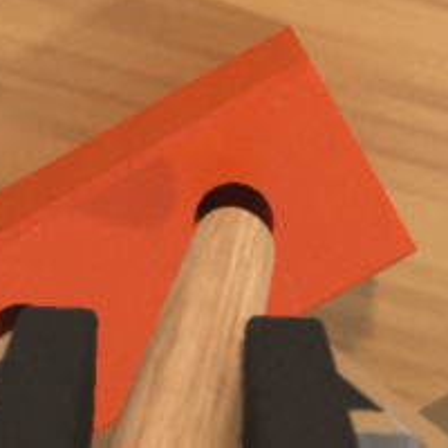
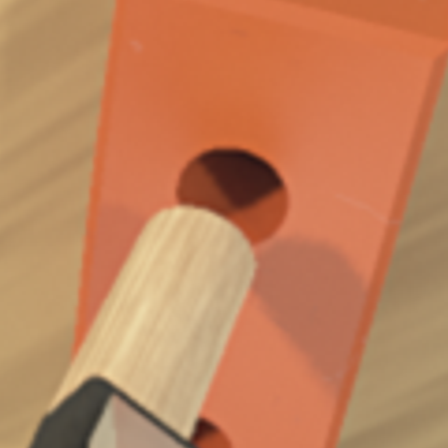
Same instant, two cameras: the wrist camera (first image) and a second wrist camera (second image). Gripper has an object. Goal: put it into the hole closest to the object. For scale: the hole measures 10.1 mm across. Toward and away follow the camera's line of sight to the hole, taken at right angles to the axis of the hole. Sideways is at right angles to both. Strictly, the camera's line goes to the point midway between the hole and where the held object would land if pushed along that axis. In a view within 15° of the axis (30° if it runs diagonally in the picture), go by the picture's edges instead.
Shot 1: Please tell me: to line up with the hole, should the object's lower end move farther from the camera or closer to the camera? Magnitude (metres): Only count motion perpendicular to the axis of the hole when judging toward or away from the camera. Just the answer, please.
Farther, 0.001 m

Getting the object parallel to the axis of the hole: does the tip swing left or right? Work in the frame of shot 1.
Left
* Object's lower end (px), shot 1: (232, 250)
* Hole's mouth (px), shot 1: (233, 223)
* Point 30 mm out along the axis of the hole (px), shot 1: (250, 361)
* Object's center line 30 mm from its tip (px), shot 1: (184, 416)
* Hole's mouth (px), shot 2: (232, 198)
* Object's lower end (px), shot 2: (197, 255)
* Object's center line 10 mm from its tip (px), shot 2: (157, 340)
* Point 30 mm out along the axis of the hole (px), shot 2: (155, 423)
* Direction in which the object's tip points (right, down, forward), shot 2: [0.15, -0.61, 0.78]
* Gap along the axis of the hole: 0.010 m
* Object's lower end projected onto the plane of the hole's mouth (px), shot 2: (219, 195)
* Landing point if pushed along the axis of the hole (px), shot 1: (228, 215)

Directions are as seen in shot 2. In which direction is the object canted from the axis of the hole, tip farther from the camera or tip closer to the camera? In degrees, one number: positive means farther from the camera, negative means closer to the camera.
-10

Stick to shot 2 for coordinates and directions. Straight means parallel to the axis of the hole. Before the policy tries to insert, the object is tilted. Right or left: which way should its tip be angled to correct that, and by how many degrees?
Left, 4 degrees

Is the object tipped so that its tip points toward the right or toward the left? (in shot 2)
Its tip points toward the right.
